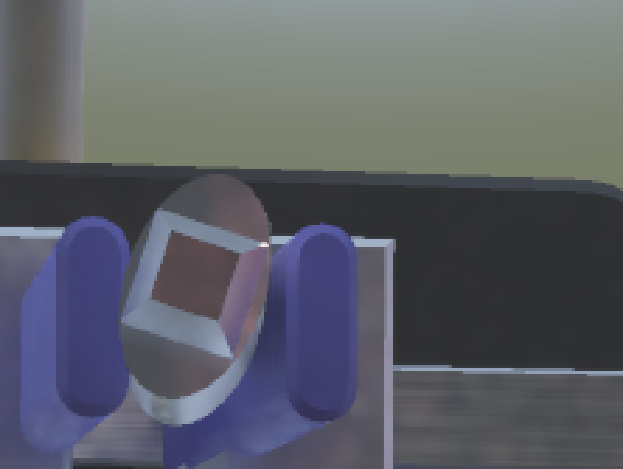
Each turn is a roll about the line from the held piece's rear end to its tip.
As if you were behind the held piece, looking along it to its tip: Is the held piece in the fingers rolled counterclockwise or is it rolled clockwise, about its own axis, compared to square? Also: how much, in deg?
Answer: Counterclockwise, 18 deg
